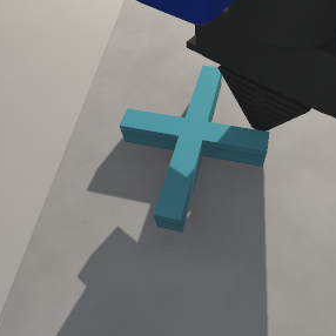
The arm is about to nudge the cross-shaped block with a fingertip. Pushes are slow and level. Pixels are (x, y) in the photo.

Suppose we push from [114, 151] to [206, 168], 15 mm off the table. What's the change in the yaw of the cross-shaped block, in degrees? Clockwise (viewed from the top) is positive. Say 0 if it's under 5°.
-25
